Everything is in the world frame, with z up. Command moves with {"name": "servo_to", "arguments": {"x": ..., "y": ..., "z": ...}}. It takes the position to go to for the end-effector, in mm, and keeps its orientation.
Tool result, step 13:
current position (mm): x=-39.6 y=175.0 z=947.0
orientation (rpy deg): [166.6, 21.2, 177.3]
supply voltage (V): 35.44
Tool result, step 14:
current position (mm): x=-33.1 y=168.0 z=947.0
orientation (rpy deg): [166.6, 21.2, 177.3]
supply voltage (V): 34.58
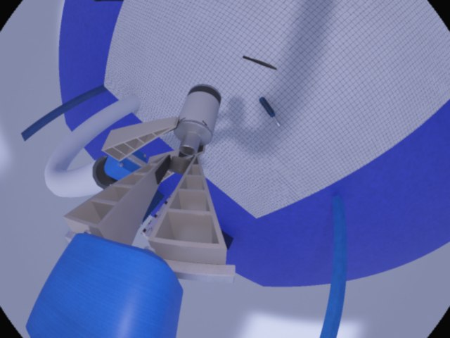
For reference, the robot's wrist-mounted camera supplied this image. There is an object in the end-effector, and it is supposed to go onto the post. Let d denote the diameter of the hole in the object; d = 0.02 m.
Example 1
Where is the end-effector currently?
x=-33.1 y=168.0 z=947.0
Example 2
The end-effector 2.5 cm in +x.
{"name": "servo_to", "arguments": {"x": -8.1, "y": 168.0, "z": 947.0}}
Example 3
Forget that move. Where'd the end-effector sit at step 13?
x=-39.6 y=175.0 z=947.0
